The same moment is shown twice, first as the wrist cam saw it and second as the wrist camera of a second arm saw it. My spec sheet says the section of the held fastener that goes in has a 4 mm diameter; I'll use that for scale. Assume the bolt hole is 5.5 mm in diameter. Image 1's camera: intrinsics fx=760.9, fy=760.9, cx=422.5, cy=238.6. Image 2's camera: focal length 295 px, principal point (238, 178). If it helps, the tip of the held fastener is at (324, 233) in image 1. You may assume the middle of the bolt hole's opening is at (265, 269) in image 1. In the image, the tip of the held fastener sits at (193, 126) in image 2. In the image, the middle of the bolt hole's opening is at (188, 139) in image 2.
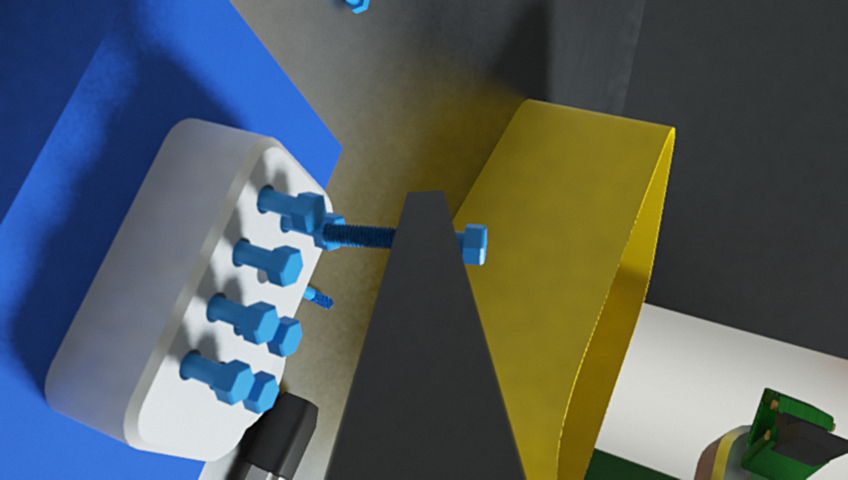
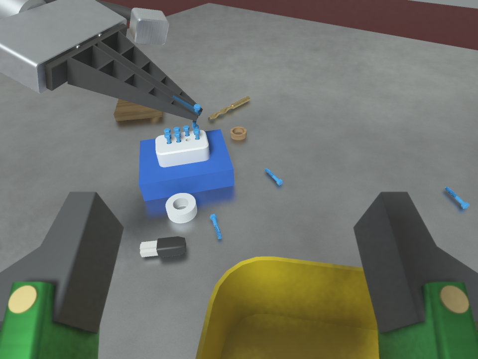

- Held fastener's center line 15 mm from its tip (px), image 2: (195, 115)
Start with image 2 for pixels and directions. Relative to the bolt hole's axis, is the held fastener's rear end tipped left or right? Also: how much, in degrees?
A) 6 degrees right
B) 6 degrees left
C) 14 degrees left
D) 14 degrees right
D
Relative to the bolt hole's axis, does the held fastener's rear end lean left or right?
Right
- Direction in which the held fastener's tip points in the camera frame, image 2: [-0.25, 0.64, 0.72]
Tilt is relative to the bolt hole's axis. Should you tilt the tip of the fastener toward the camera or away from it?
toward
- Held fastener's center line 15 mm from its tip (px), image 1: (408, 239)
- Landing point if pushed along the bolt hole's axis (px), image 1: (268, 217)
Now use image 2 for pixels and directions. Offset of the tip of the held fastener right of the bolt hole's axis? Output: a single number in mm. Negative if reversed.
8
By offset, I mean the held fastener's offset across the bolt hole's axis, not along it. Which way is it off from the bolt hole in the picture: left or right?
Right
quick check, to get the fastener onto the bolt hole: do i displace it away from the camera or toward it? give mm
toward the camera, 6 mm
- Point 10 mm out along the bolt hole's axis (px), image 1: (311, 284)
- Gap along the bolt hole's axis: 12 mm
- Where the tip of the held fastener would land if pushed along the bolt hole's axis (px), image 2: (194, 135)
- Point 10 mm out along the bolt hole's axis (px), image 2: (186, 132)
